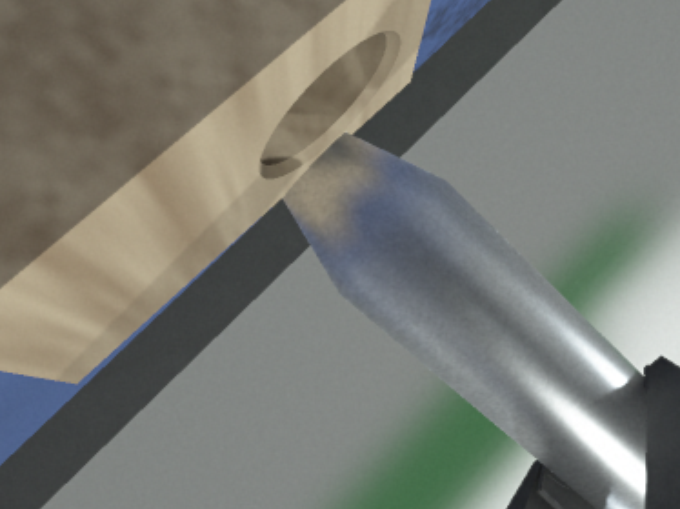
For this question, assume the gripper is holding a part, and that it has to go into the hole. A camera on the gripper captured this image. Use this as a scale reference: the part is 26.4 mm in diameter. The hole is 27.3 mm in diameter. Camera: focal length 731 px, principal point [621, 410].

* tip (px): [314, 165]
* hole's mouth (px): [332, 107]
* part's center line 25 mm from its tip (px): [434, 274]
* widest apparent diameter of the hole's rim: 178 px
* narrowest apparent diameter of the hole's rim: 50 px
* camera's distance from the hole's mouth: 13.0 cm
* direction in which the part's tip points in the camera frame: [-0.66, -0.62, -0.43]
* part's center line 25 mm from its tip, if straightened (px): [433, 276]
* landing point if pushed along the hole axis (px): [299, 151]
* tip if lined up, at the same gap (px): [347, 122]
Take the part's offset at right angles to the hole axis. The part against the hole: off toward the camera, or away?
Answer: away
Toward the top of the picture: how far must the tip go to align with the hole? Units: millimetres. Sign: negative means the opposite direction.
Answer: +8.5
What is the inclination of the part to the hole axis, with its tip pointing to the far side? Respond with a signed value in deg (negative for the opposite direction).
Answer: -10
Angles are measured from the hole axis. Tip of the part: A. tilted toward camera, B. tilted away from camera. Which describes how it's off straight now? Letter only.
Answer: A
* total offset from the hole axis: 9.5 mm
